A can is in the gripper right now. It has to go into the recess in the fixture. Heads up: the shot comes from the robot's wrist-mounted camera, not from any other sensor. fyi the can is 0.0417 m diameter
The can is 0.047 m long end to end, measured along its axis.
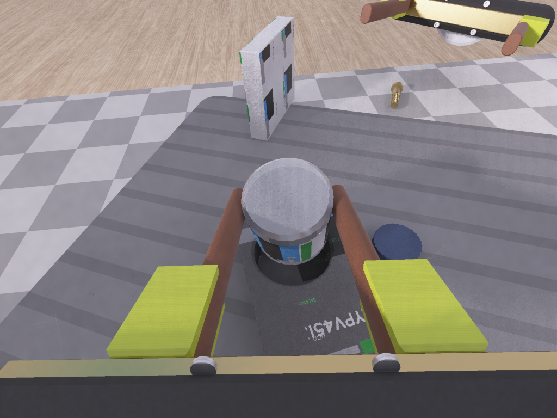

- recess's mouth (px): (292, 248)
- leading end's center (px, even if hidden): (291, 230)
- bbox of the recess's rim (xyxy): [253, 218, 331, 284]
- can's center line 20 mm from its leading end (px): (289, 217)
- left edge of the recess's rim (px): (253, 249)
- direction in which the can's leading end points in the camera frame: [0.09, 0.41, 0.91]
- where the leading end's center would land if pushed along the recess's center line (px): (292, 238)
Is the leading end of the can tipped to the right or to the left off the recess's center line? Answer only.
right
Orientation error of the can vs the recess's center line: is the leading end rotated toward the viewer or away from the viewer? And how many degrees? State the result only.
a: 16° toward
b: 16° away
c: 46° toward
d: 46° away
b
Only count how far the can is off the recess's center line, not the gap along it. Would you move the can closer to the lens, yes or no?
Yes
